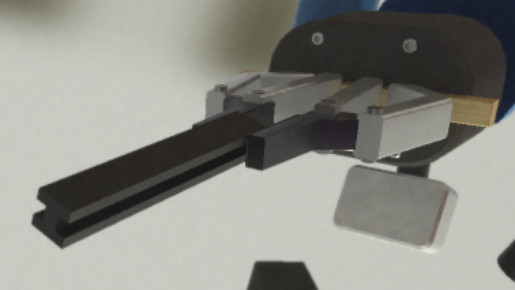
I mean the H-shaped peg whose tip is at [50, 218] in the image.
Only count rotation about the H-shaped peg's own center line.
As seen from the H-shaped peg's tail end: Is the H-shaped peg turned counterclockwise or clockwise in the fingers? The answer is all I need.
counterclockwise
